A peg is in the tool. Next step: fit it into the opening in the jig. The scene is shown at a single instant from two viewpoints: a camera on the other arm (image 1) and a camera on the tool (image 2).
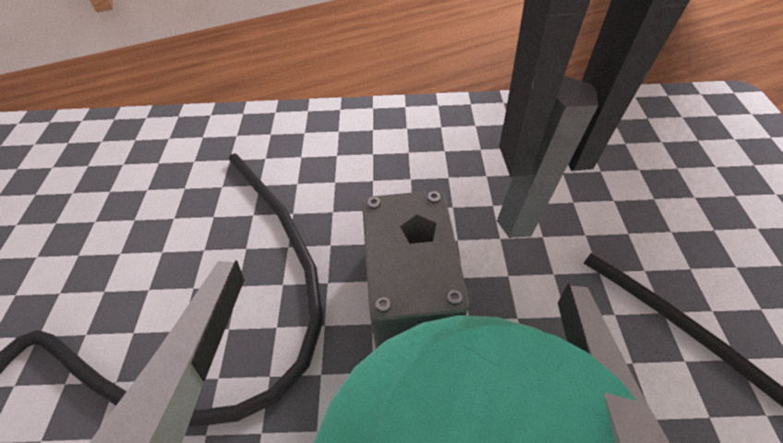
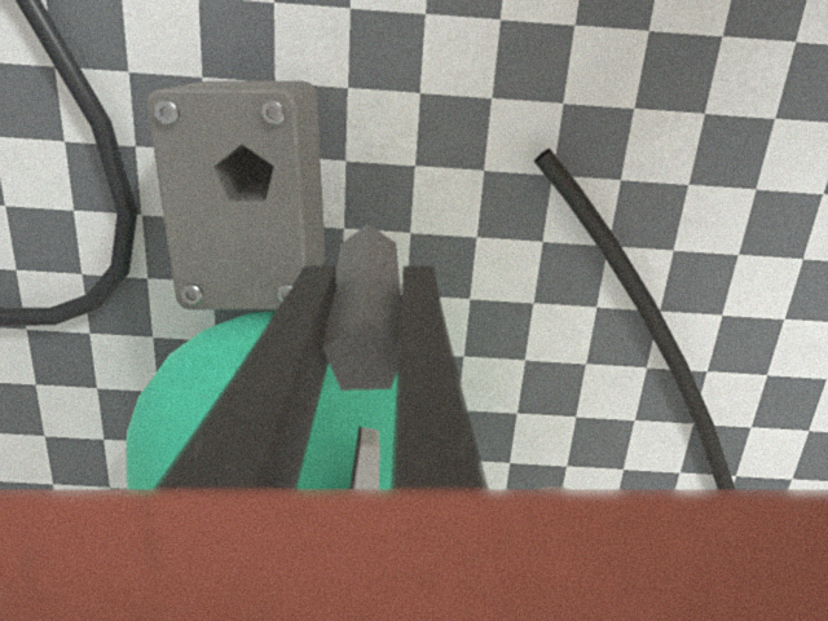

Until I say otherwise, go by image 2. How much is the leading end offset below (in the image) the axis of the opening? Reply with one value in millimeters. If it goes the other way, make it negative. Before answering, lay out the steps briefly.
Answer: Leading end at (368, 251), opening at (245, 176)
Gap along the axis ≈ 18.9 mm
Pushed straight in, it lands at (373, 231)
Its miss has a component of 55.6 px down in the image
Scale that way ≈ 3.65 px/mm
Offset = 55.6 / 3.65 = 15.2 mm
So: 15.2
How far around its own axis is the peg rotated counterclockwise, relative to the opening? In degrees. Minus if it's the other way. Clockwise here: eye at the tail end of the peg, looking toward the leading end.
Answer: 0
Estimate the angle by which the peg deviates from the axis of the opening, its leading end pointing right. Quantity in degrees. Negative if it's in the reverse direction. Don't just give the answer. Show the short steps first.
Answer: Leading end at (368, 251)
50 mm back along its center line: (365, 337)
If it were straight, that would be at (350, 335)
The difference has a component of 14.8 px right
At about 5.62 px/mm, that's 14.8 / 5.62 = 2.6 mm
Its tail end leans asin(2.6 / 50) = 3° that way, so its leading end points left
So: -3
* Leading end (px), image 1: (515, 224)
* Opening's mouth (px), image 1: (419, 229)
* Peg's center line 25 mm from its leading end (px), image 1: (535, 179)
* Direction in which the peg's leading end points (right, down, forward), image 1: [-0.02, 0.60, 0.80]
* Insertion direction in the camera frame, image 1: [0.03, 0.60, 0.80]
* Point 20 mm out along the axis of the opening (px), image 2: (224, 191)
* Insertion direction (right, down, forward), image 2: [0.00, -0.38, 0.93]
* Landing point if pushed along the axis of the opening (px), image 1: (506, 251)
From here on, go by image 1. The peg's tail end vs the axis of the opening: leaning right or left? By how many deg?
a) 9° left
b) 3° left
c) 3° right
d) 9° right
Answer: c
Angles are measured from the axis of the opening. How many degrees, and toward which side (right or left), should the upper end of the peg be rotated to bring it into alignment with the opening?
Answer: 3° to the left
